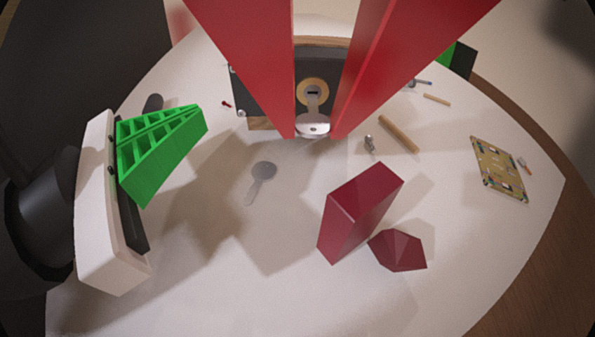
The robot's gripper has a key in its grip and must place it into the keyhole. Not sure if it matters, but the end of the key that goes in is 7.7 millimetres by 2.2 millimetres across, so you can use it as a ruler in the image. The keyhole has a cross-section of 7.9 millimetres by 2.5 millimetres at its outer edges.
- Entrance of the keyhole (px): [312, 92]
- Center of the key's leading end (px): [311, 95]
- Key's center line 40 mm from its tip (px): [313, 128]
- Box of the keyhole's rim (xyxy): [307, 91, 318, 94]
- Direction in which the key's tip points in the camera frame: [0.04, -0.76, 0.65]
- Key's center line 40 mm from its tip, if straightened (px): [315, 126]
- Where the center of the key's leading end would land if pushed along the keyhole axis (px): [311, 95]
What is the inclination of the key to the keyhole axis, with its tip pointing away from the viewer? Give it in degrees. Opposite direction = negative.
-1.4
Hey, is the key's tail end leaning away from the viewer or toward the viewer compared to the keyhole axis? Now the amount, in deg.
Away, 1.4°
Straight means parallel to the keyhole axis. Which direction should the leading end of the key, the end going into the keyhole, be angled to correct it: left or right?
left
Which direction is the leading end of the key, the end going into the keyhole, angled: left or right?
right
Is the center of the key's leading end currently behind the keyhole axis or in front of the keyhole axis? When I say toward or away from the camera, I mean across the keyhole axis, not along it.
Behind
